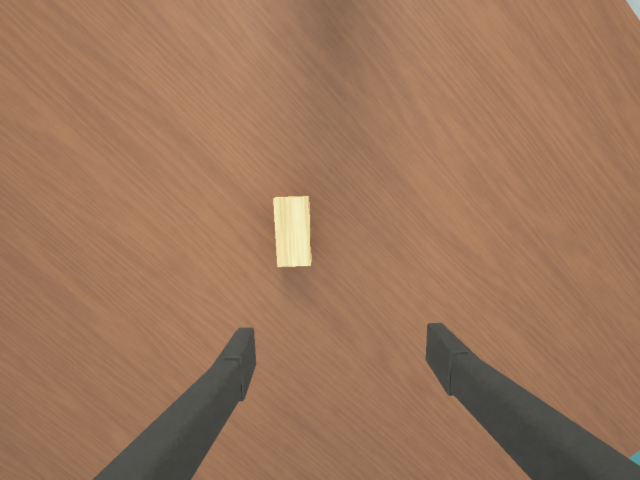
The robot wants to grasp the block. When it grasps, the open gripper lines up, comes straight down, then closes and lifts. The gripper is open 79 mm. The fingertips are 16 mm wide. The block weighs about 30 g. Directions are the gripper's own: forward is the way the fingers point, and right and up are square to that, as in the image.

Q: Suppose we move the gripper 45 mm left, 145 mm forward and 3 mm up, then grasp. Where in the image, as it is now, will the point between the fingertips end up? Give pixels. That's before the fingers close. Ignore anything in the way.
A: [281, 260]

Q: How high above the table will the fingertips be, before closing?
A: 15 mm

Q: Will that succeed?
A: Yes.

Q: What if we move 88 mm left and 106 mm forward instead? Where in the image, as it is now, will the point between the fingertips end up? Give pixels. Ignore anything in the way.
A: [222, 278]

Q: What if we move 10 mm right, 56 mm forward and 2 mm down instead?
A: [349, 300]

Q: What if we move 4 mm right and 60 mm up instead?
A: [349, 214]

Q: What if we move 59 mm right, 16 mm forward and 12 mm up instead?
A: [454, 303]
